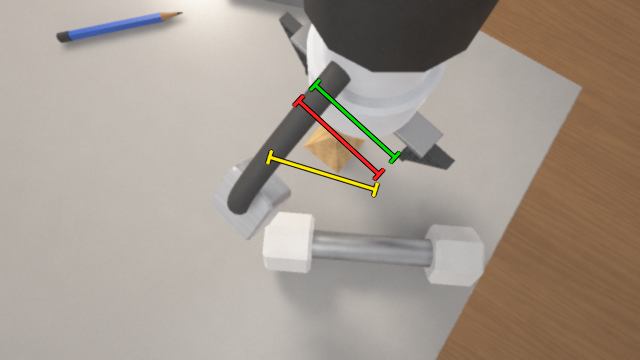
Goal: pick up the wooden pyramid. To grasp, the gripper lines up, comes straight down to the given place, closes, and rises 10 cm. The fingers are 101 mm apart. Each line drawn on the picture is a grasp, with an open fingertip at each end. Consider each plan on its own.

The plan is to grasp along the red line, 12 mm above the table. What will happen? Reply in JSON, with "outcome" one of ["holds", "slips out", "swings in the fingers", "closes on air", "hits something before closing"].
{"outcome": "slips out"}

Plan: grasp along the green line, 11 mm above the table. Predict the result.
The fingers miss it, and close on air.
